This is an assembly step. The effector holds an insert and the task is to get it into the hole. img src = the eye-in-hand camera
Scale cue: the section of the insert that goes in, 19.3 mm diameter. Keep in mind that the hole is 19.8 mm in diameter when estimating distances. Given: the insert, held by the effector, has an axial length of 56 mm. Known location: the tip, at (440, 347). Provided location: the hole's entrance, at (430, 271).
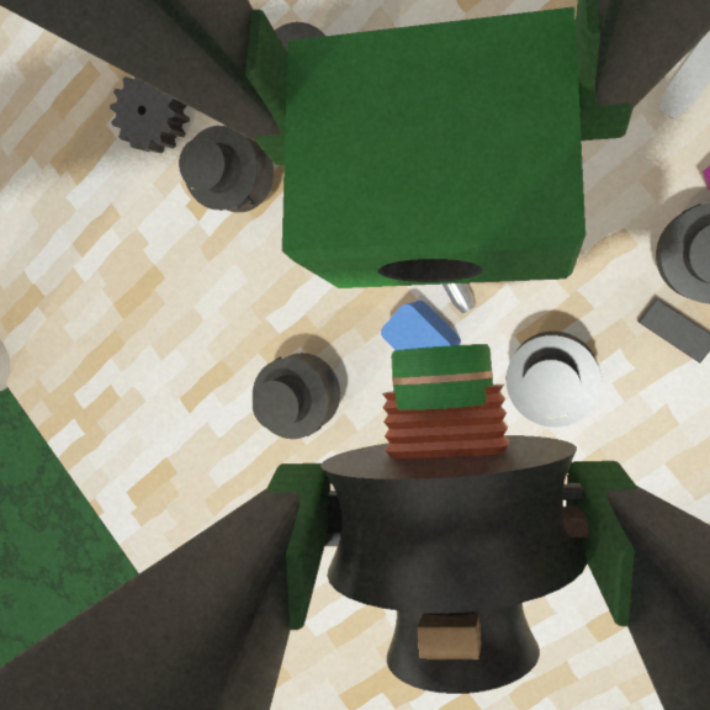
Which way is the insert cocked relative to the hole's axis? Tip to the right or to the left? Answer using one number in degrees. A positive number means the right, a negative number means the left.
-4

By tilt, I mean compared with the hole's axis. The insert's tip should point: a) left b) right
b

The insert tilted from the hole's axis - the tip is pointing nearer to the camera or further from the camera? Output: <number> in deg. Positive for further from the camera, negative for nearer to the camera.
-4

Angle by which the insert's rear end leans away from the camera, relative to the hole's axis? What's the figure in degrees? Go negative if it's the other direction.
4

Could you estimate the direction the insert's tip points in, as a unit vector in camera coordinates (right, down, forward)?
[-0.07, -0.99, 0.08]

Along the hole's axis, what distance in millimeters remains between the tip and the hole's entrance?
15.1 mm

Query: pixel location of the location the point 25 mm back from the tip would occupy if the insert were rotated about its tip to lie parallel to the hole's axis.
(441, 480)

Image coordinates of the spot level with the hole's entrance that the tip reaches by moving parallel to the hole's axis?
(439, 271)
